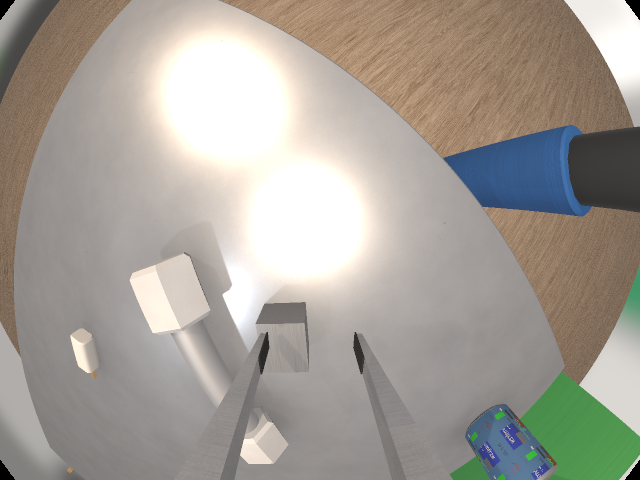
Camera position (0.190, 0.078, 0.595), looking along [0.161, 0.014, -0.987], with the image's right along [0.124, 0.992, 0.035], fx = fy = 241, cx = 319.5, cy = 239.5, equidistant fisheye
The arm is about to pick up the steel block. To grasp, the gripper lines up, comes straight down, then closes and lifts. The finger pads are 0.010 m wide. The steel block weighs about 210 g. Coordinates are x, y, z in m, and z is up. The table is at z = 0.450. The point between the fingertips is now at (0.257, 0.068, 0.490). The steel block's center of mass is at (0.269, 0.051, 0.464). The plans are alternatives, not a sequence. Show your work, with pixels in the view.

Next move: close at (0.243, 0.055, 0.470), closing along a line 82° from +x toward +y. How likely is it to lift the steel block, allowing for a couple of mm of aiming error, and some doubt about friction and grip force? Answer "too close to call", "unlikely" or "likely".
Open fingertips: (247, 302) and (322, 303)
Their height above the table: 0.020 m
Way in: clear.
Between the pads: nothing. They close 0.003 m to the side of it.
Answer: unlikely

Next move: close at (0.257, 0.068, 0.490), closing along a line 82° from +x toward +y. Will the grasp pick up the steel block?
Open fingertips: (268, 339) and (353, 339)
Their height above the table: 0.040 m
Way in: clear.
Between the pads: nothing. They close 0.012 m short of it.
Answer: No

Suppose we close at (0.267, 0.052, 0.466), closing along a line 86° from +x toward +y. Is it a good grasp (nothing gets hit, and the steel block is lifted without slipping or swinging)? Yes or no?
Open fingertips: (253, 335) and (322, 334)
Their height above the table: 0.016 m
Way in: clear.
The fingers overlap it by 0.013 m from their tips.
Width at the pads: 0.027 m
Once gripped, the pads press on it head-on.
Weight: about 210 g
Center of mass: (285, 337), 0.002 m horizontally from the middle of where it's gripped
The pads can hold that.
Answer: Yes

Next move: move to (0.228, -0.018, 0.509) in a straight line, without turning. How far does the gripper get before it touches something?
Path of the gripper's tip: (311, 340) to (129, 313)
Height above the table: 0.040 m to 0.059 m
Nothing is in the way.
Answer: All the way

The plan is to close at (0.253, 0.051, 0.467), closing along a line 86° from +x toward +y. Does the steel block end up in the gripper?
Open fingertips: (245, 317) and (316, 315)
Their height above the table: 0.017 m
Way in: clear.
The fingers overlap it by 0.011 m from their tips.
Width at the pads: 0.026 m
Once gripped, the pads press on it head-on.
Weight: about 210 g
Center of mass: (285, 337), 0.016 m horizontally from the middle of where it's gripped
The pads can hold that.
Answer: Yes
